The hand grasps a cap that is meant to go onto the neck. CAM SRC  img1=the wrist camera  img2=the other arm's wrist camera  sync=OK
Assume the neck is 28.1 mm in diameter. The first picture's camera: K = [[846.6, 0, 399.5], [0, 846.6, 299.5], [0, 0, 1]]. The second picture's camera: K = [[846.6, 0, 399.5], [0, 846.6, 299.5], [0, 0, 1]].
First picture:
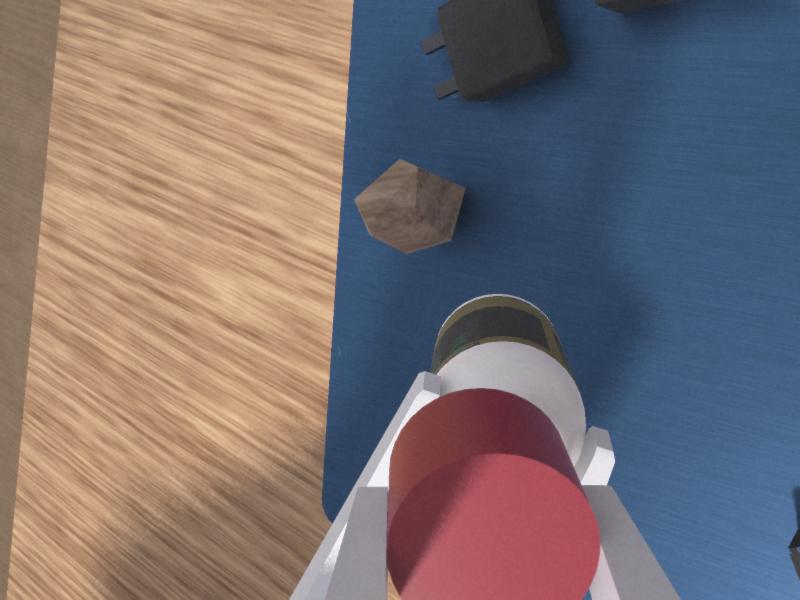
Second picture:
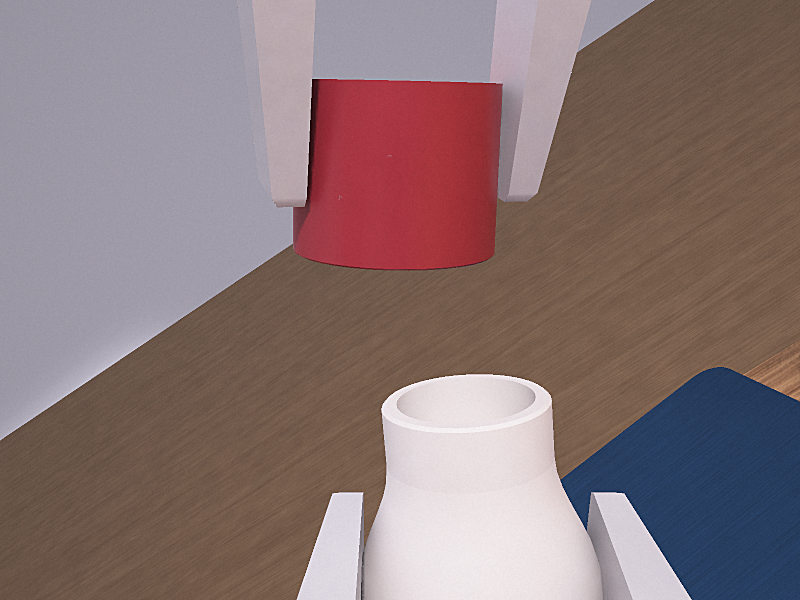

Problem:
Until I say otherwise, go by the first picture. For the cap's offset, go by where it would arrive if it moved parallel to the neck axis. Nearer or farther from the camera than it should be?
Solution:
nearer

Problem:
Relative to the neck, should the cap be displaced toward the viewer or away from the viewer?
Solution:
Away from the viewer

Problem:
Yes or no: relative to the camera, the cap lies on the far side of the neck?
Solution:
No

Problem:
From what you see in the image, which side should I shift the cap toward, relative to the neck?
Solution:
The right

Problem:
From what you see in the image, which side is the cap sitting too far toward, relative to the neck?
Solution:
The left

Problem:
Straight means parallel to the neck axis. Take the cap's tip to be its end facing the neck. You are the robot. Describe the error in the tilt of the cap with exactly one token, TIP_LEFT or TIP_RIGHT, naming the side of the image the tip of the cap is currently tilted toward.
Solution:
TIP_LEFT

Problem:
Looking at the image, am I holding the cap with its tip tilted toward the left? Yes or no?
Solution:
Yes

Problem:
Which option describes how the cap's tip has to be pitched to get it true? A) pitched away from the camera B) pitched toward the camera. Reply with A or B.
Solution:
A

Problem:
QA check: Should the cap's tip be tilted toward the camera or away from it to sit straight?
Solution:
The tip should be tilted 4.3° away from the camera.
